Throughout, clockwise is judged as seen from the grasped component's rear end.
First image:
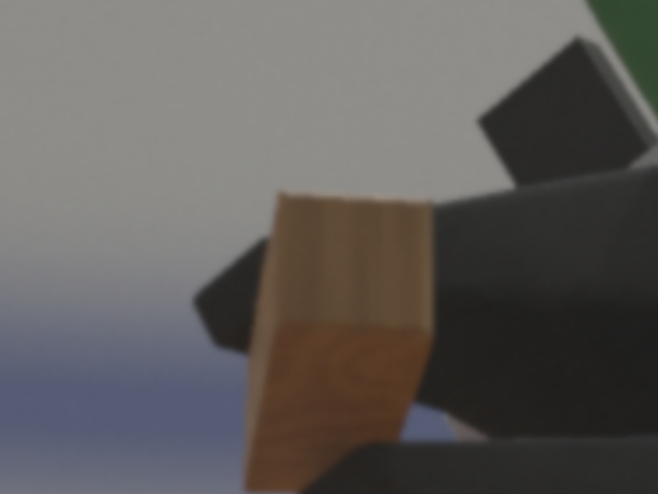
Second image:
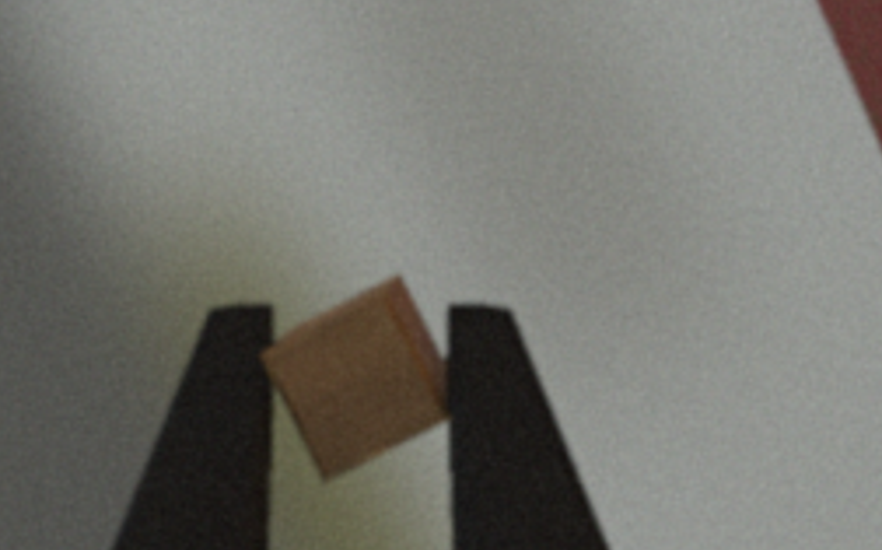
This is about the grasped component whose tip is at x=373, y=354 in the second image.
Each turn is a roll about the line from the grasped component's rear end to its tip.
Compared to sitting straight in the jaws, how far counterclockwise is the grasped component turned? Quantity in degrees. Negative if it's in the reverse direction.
27
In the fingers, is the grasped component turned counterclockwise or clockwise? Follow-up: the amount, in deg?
27° counterclockwise
